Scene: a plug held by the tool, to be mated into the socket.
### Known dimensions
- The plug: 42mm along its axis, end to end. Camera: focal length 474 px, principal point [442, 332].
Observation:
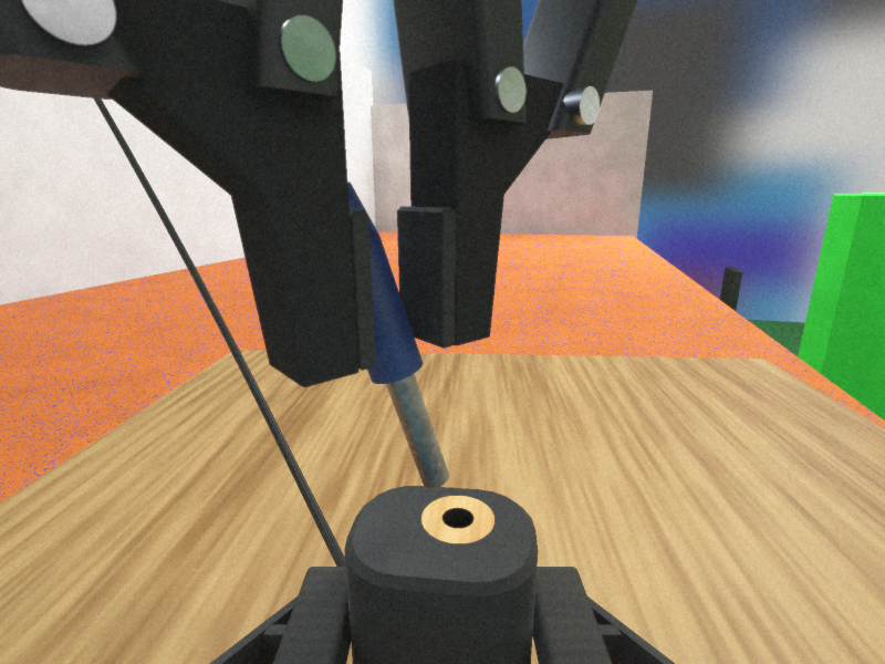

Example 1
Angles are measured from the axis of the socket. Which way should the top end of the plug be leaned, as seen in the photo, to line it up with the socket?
Right
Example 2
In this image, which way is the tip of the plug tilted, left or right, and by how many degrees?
Right, 16.8 degrees
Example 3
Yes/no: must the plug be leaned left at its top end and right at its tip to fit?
no
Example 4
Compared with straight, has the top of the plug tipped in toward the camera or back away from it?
It has tipped 1.8 degrees in toward the camera.
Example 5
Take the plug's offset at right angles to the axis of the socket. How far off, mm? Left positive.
3.0 mm
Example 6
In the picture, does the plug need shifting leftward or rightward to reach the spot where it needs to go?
It needs shifting rightward.
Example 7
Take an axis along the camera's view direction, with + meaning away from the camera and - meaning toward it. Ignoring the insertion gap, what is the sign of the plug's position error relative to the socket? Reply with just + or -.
+
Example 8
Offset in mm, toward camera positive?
-1.3 mm
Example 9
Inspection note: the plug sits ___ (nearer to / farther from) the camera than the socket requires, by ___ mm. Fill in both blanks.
Farther from, 1.3 mm
